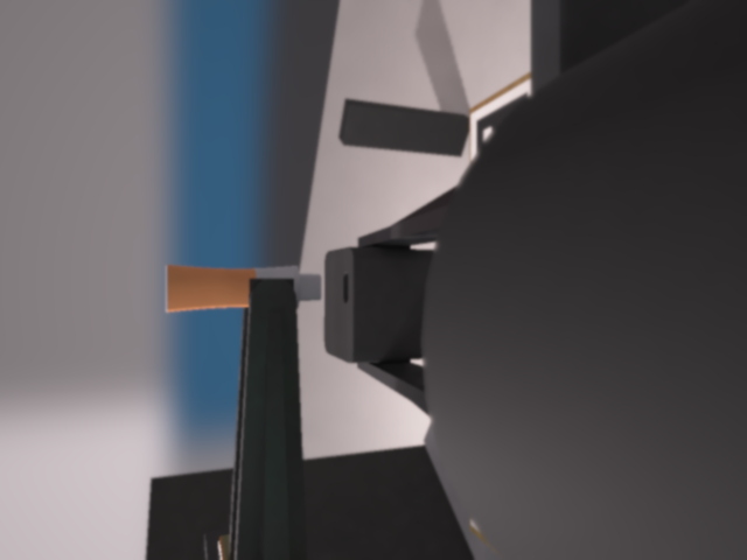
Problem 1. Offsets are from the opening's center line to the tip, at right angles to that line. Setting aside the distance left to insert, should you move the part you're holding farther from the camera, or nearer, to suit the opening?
Nearer
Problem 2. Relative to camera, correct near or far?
Near
